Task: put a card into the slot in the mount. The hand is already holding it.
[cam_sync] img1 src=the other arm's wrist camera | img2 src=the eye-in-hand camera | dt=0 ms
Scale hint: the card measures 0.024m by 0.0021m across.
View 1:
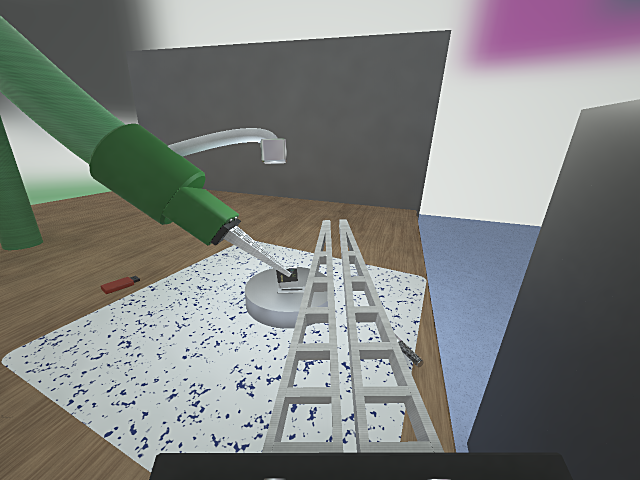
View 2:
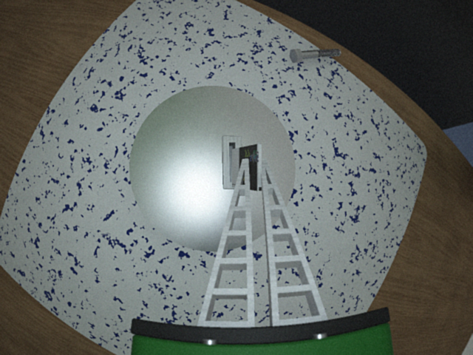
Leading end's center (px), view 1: [288, 287]
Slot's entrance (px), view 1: [292, 289]
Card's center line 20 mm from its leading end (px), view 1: [287, 275]
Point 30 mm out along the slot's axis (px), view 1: [292, 267]
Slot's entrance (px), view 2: [232, 162]
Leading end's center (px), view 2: [233, 168]
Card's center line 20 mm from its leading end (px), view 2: [248, 167]
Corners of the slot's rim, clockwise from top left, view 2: [229, 142], [235, 142], [236, 182], [229, 182]
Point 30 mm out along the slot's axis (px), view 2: [241, 154]
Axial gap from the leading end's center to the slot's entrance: 0.34 cm
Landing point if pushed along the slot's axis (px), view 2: [232, 168]
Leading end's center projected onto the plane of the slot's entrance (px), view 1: [288, 289]
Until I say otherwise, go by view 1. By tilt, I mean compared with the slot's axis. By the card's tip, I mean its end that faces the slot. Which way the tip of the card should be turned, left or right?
It should be turned to the left.
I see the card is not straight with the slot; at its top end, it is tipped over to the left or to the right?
It is tipped to the left.
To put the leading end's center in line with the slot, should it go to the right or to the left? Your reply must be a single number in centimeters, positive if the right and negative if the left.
0.44
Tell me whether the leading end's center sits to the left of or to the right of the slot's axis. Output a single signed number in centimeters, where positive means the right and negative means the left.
-0.44
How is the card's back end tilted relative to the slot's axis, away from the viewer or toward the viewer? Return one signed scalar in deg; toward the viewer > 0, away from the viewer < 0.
16
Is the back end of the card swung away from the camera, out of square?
No
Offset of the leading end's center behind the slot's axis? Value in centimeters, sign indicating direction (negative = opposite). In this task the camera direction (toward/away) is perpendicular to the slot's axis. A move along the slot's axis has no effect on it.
0.00
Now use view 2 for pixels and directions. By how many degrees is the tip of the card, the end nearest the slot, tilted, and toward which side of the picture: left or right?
16° to the left
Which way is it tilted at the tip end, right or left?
left
